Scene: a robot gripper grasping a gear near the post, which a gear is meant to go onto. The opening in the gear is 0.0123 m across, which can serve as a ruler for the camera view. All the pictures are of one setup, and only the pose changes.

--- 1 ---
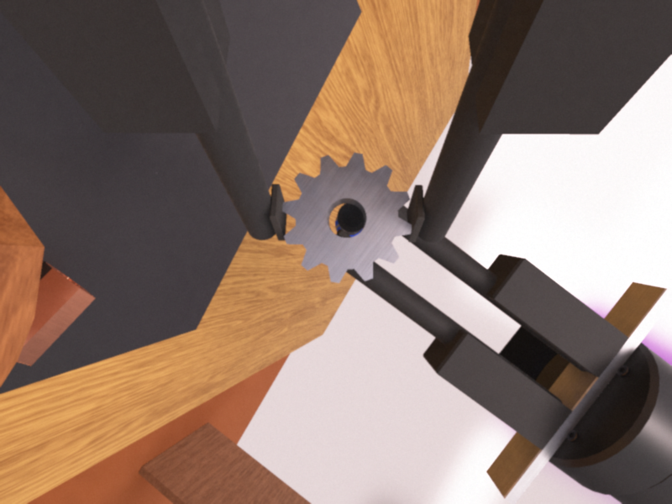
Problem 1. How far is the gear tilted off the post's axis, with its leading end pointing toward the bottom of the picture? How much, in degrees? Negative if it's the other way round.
0.0

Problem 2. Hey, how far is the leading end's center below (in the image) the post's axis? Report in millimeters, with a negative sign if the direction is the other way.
1.6

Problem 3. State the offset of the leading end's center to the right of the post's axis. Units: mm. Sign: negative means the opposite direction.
-2.0

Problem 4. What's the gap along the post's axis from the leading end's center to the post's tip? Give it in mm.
Can't tell exactly from nearly end-on: about 0 to 9 mm. A side view would settle it.

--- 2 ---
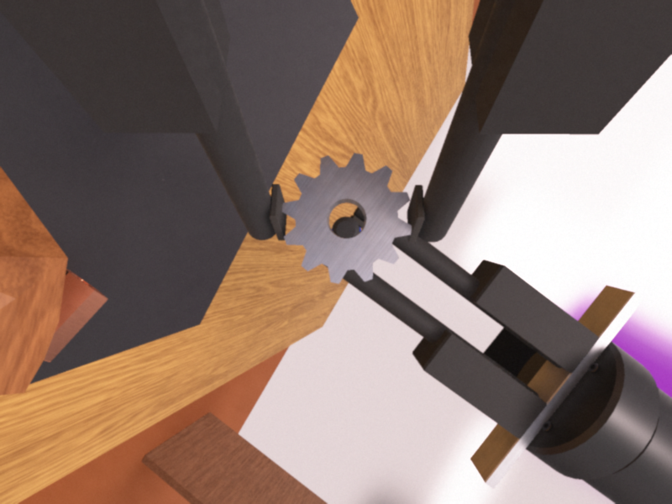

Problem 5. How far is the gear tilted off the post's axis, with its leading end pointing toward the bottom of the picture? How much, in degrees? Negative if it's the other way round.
-0.1

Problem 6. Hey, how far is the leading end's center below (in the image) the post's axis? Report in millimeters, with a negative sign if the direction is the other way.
-3.1

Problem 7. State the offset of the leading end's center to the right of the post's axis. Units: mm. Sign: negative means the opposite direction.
0.4

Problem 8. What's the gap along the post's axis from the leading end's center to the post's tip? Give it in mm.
Can't tell exactly from nearly end-on: about 7 to 25 mm. A side view would settle it.

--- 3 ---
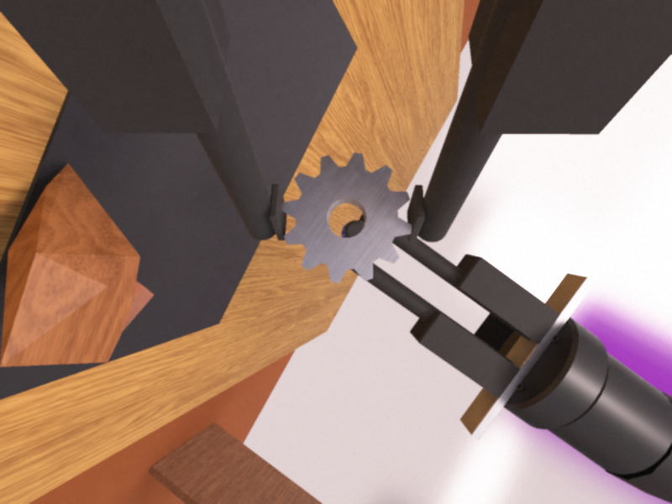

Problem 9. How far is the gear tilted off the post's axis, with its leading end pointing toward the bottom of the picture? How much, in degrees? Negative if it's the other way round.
0.0

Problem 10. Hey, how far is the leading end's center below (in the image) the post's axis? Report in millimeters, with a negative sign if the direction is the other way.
-1.2

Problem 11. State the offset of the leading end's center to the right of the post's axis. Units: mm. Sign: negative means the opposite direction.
-4.1

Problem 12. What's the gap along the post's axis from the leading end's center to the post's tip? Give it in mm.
Can't tell exactly from nearly end-on: about 54 to 76 mm. A side view would settle it.

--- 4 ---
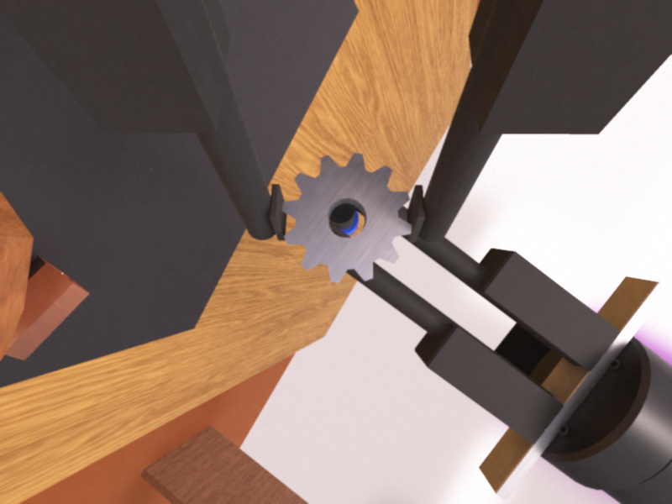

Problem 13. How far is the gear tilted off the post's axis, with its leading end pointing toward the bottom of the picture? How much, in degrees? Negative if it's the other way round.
-0.5

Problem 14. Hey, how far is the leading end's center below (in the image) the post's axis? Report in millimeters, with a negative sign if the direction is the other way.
4.7

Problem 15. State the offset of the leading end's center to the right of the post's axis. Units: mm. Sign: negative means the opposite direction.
2.4

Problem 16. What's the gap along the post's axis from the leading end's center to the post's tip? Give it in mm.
Can't tell exactly from nearly end-on: about 0 to 9 mm. A side view would settle it.

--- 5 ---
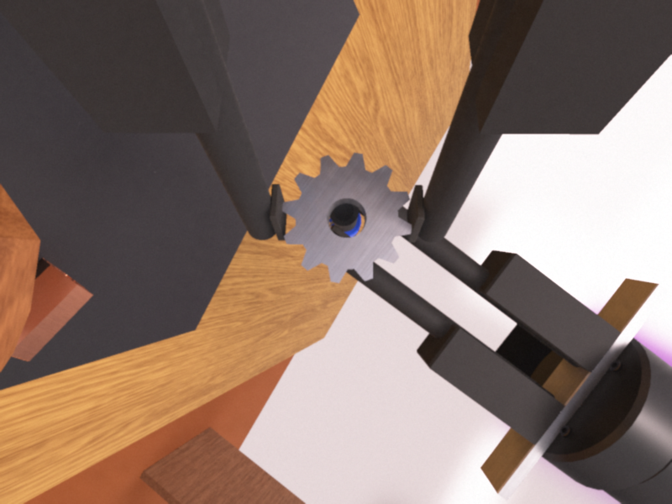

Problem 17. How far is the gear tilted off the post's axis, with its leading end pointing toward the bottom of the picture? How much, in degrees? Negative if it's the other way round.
-0.6

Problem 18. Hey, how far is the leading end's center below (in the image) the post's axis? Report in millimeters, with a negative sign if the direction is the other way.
3.9

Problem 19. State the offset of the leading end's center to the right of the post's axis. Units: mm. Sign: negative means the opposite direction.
1.1

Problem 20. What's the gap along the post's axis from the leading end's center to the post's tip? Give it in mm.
Can't tell exactly from nearly end-on: about 0 to 11 mm. A side view would settle it.

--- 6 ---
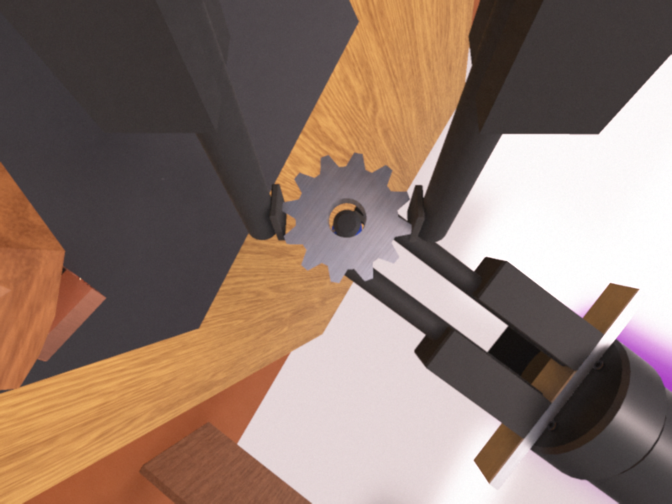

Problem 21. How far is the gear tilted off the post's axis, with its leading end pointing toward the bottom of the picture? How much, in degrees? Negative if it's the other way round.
0.0

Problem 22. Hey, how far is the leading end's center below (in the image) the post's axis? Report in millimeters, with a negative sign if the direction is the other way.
0.0

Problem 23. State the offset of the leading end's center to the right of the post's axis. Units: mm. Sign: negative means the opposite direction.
0.0

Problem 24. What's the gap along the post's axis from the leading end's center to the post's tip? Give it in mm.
Can't tell exactly from nearly end-on: about 6 to 23 mm. A side view would settle it.

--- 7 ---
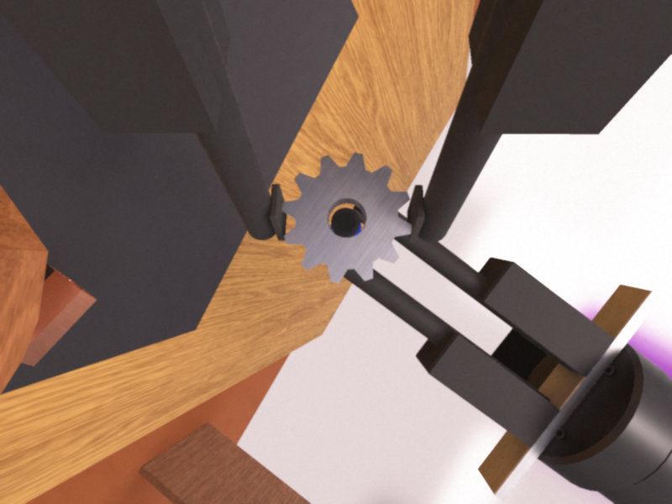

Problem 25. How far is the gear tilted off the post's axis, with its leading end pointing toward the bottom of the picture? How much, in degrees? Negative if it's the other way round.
0.0

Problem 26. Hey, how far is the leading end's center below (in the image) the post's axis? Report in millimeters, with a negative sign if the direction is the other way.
0.0

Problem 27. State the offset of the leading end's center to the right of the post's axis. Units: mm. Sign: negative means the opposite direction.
0.4

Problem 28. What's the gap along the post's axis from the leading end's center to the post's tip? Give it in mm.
Can't tell exactly from nearly end-on: about 0 to 14 mm. A side view would settle it.

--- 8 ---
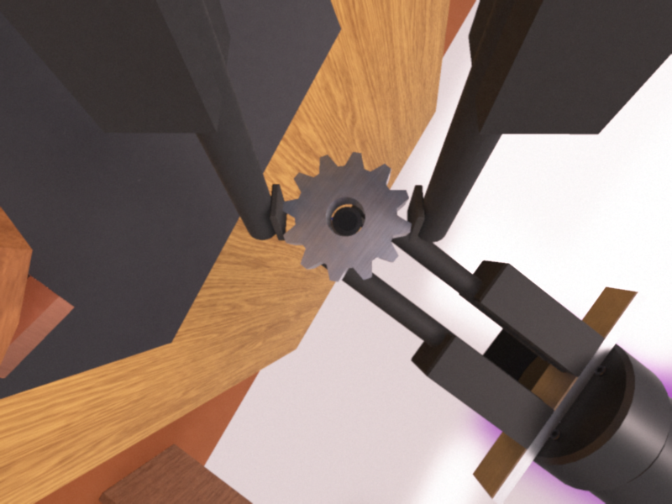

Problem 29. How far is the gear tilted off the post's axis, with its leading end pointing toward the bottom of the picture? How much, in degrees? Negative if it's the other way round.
0.3

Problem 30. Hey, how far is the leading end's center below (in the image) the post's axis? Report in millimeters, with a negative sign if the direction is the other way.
0.7

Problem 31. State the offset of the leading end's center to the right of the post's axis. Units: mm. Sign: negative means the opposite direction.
0.0

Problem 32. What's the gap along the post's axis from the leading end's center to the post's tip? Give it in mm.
Can't tell exactly from nearly end-on: about 0 to 12 mm. A side view would settle it.
